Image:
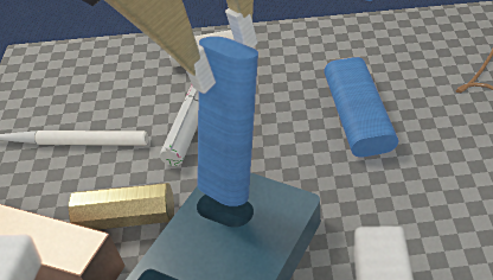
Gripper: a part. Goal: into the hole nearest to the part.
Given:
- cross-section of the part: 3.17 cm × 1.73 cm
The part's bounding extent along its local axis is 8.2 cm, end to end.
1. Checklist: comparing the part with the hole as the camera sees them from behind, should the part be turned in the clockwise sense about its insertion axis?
No

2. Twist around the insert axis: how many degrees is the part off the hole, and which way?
13°, clockwise

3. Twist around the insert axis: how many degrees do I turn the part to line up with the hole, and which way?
13°, counterclockwise

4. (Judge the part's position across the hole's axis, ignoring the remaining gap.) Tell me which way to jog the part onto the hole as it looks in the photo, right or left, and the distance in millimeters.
Left, 1.1 millimeters

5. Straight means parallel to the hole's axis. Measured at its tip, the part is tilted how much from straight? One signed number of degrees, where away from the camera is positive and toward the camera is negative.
-14°

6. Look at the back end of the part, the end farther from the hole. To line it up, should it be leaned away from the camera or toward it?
Toward it

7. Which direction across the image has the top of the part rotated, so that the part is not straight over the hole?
Right

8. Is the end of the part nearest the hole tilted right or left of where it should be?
left
